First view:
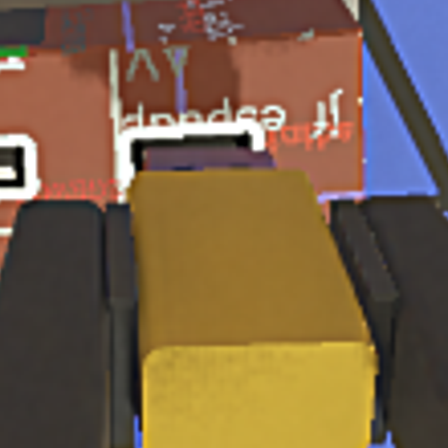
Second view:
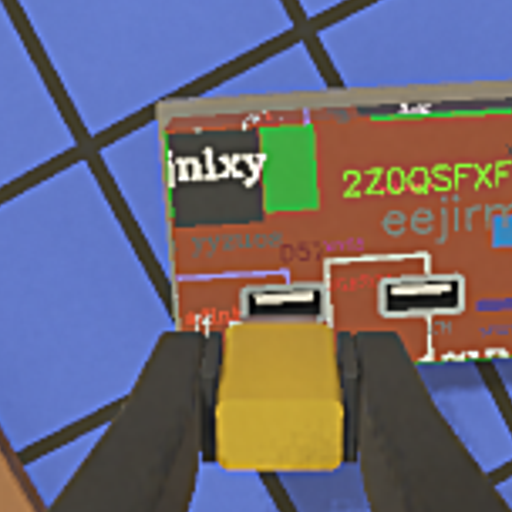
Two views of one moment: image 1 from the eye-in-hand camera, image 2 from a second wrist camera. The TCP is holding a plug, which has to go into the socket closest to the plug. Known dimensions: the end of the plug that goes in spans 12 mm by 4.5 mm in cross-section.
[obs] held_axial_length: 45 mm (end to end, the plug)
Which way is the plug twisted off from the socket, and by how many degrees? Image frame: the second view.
Clockwise, 3.6°
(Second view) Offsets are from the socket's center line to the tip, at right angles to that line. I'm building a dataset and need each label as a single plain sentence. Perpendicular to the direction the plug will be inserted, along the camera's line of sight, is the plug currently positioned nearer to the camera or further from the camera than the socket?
It is positioned further from the camera.
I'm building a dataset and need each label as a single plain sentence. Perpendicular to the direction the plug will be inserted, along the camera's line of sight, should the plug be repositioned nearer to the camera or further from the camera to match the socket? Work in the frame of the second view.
It should be repositioned nearer to the camera.
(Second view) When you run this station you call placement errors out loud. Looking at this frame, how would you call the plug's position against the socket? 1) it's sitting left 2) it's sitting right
1
